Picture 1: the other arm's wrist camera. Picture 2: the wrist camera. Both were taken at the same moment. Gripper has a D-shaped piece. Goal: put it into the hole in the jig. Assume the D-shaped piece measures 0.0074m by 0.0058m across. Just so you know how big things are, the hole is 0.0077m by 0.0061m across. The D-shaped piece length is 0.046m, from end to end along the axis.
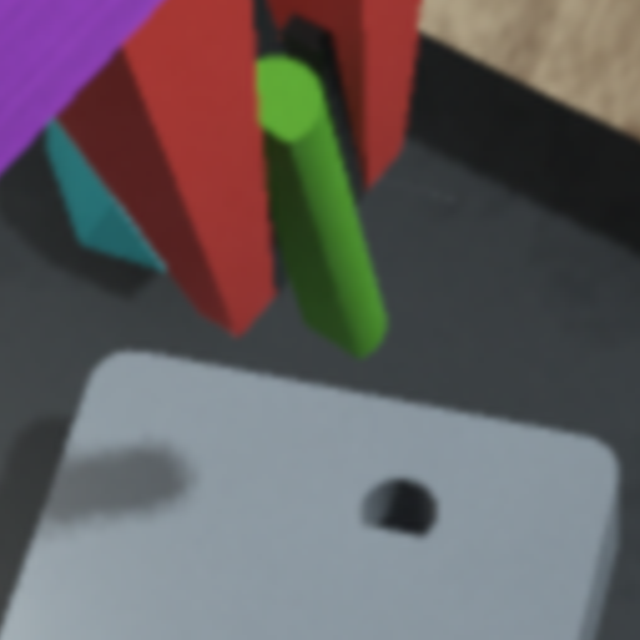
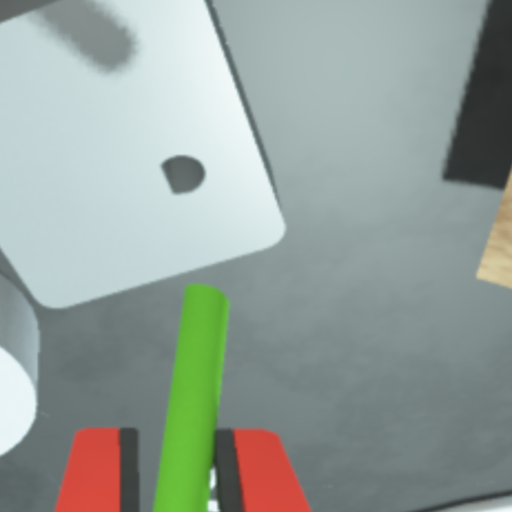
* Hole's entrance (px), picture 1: (398, 511)
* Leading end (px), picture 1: (345, 324)
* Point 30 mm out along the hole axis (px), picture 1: (380, 350)
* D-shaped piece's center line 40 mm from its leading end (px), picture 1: (285, 137)
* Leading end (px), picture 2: (200, 302)
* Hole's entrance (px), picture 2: (180, 175)
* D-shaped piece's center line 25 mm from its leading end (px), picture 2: (178, 473)
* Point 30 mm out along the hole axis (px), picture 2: (197, 318)
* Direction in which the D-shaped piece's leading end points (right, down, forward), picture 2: [0.17, -0.76, 0.62]
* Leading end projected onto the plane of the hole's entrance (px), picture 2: (181, 155)
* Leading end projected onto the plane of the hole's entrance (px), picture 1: (366, 491)
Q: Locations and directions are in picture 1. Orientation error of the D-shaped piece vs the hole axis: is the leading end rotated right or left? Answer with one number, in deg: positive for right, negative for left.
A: 4
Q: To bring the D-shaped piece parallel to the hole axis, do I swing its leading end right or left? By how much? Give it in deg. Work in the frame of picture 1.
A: Left, 4°
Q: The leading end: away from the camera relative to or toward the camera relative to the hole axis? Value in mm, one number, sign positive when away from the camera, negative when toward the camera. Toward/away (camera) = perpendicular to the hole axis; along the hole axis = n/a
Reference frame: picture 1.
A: 3
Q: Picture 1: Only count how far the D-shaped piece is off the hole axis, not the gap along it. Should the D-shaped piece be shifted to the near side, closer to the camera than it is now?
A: Yes
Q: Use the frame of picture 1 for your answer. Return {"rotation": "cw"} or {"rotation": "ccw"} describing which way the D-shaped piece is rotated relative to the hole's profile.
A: {"rotation": "cw"}
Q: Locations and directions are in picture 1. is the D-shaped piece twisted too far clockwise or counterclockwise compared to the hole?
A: clockwise
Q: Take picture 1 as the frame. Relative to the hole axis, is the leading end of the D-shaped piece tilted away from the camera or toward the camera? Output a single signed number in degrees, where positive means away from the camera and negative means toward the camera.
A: 11
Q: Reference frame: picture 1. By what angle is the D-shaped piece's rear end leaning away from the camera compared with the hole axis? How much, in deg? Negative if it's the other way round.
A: -11
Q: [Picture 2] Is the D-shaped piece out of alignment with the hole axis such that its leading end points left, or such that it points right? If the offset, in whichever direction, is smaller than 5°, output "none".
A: Right
